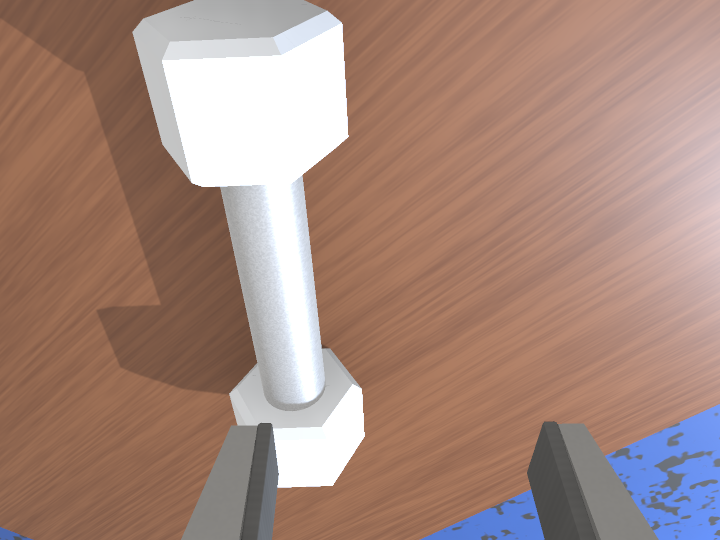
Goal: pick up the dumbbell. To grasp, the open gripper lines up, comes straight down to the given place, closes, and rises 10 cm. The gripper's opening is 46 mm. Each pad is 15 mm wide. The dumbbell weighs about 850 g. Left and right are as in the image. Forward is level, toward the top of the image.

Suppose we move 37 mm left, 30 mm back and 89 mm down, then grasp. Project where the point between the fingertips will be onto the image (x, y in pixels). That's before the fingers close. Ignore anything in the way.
(269, 271)

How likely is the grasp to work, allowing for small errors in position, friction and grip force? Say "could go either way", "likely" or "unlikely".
could go either way
